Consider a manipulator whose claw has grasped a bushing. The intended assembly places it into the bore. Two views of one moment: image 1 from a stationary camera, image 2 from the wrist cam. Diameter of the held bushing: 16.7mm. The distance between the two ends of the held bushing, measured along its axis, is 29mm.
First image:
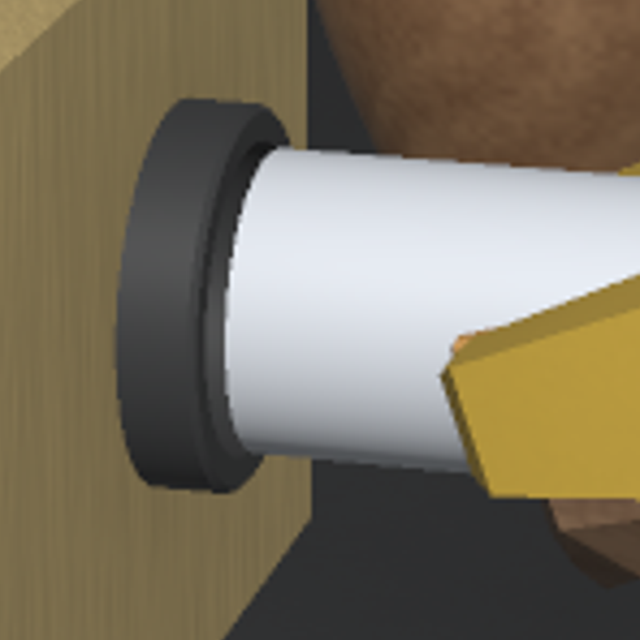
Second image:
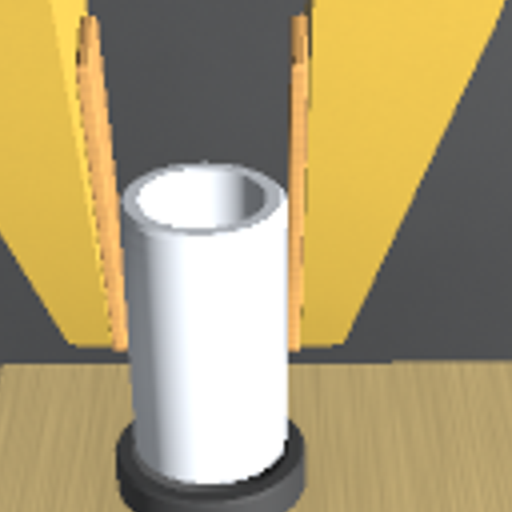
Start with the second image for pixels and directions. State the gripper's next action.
It's lined up and straight, so push it straight in.
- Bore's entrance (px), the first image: x=251, y=299
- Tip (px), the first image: x=268, y=300
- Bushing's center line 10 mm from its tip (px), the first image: x=446, y=315
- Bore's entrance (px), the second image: x=210, y=445
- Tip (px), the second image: x=210, y=438
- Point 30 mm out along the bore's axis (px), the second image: x=202, y=194
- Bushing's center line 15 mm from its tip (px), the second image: x=206, y=320
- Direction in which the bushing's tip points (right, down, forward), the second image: [0.00, 0.75, 0.67]
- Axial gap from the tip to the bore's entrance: 1.0 mm
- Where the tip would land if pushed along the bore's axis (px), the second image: x=210, y=445
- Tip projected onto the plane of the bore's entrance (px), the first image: x=251, y=299

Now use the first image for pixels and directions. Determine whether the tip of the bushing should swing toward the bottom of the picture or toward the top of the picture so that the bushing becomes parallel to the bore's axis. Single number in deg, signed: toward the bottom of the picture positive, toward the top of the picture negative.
0
